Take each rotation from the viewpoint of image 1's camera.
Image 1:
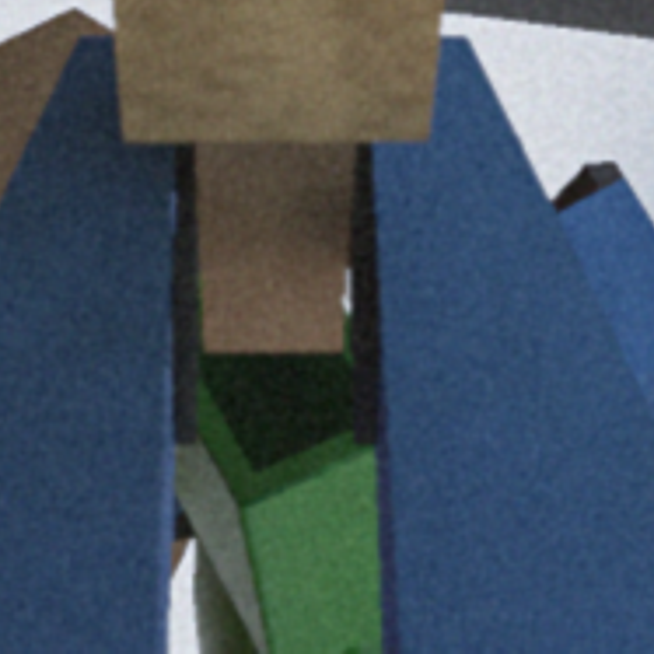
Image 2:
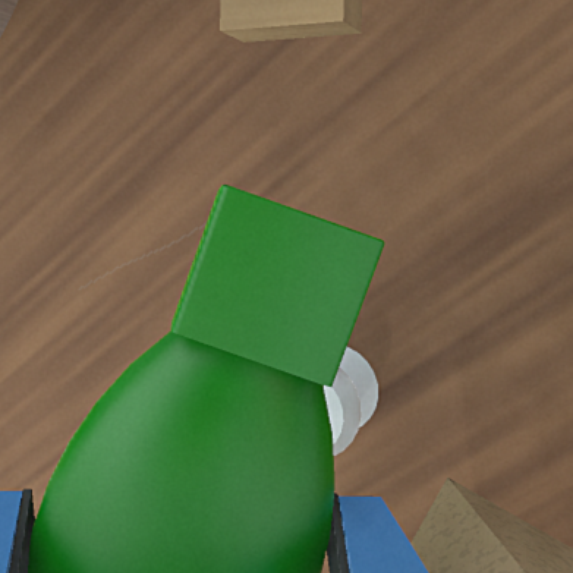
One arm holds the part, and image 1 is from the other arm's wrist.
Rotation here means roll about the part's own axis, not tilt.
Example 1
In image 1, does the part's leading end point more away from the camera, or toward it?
toward
